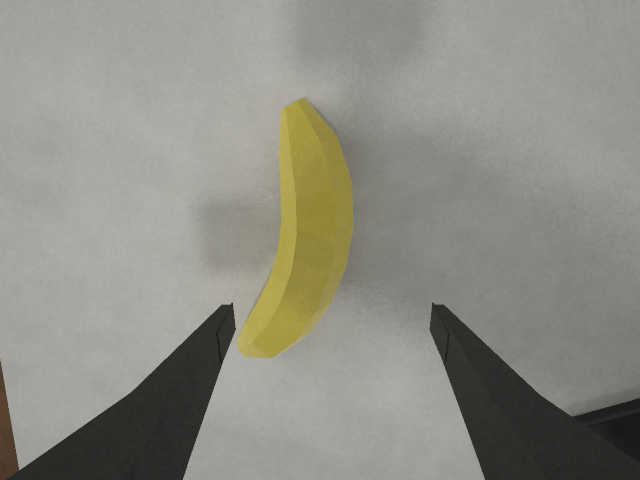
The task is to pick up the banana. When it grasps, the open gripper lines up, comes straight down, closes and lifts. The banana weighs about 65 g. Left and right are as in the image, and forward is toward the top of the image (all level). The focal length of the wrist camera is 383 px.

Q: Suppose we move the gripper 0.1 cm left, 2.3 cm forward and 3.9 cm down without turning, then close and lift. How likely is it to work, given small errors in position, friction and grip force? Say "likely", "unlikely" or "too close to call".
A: likely
